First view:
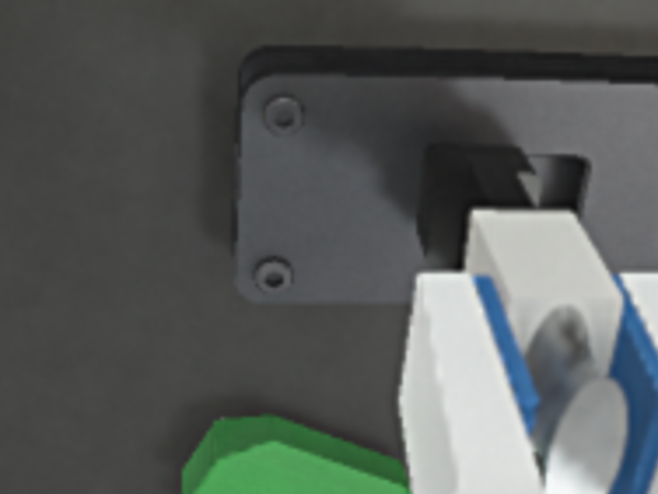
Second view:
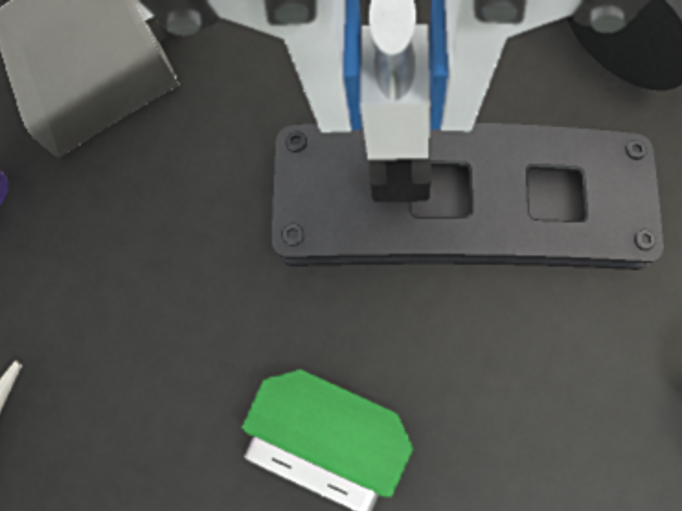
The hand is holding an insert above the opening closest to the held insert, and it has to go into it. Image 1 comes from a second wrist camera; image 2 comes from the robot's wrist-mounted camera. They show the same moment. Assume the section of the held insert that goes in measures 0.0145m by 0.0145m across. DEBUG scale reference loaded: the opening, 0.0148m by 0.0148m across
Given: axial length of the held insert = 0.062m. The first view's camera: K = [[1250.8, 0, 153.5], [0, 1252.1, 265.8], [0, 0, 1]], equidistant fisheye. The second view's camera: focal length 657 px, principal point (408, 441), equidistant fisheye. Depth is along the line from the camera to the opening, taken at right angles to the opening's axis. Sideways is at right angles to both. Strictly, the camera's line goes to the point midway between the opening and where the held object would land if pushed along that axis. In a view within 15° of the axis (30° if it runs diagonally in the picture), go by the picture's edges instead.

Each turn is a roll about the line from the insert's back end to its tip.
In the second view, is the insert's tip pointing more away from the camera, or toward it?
away
